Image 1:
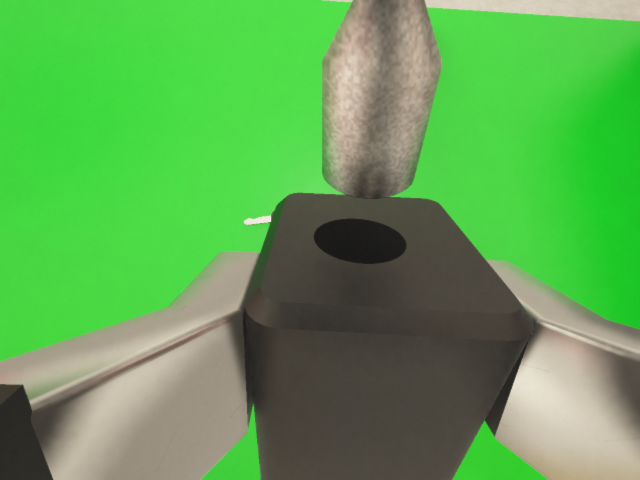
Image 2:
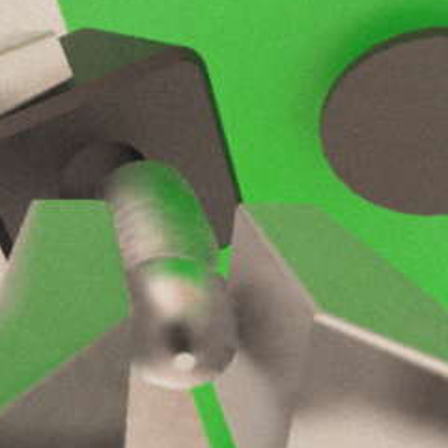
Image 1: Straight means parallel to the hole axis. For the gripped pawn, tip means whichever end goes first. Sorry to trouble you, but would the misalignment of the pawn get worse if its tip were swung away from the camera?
Yes
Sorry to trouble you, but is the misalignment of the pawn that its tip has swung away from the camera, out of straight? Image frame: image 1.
Yes
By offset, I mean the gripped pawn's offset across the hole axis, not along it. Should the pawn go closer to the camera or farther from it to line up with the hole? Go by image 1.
Closer
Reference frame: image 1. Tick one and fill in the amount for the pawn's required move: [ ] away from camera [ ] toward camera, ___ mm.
Toward camera, 2.2 mm
